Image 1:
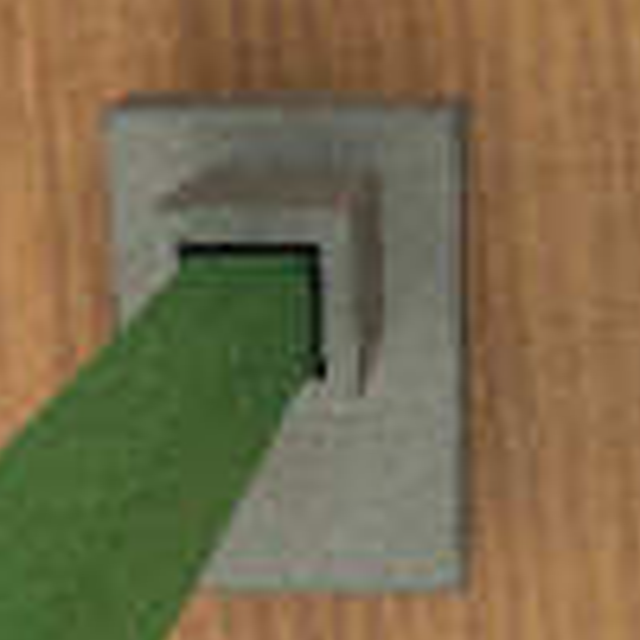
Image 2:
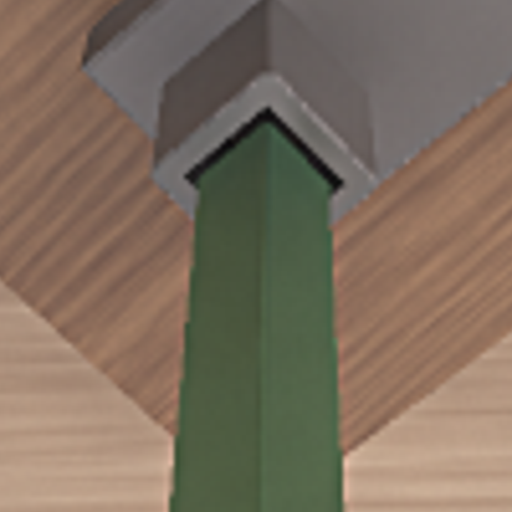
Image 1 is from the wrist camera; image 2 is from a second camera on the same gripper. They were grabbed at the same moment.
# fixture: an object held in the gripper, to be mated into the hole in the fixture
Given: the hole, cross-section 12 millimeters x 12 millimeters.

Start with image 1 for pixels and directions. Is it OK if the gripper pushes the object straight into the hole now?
Yes. It's lined up and straight, so push it straight in.
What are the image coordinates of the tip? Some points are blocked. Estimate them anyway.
(250, 314)
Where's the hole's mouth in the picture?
(251, 312)
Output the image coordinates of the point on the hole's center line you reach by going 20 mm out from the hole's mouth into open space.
(206, 374)
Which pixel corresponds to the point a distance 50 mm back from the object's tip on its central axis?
(106, 512)
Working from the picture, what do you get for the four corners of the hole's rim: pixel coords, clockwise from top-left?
(176, 241), (320, 242), (325, 381), (184, 380)
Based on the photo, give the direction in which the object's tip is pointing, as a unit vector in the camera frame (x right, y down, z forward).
[-0.01, -0.29, 0.96]
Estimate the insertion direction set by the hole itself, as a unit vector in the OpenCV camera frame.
[-0.01, -0.29, 0.96]
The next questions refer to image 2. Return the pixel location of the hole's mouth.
(263, 180)
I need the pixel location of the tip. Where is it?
(263, 183)
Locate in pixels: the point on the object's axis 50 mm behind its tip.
(258, 442)
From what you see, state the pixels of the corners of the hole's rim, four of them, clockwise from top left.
(181, 176), (267, 104), (345, 184), (260, 253)
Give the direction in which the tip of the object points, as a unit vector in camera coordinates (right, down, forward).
[0.00, -0.50, 0.87]
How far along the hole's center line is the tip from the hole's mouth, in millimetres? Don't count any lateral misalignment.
0.8 mm
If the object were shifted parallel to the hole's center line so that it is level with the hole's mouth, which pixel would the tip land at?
(263, 180)
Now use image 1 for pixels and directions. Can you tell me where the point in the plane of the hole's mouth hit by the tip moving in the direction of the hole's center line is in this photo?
(251, 312)
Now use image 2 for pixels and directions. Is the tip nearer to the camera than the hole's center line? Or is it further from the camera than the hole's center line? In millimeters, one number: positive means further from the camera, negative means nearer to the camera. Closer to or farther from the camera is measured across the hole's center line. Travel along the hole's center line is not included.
0.0
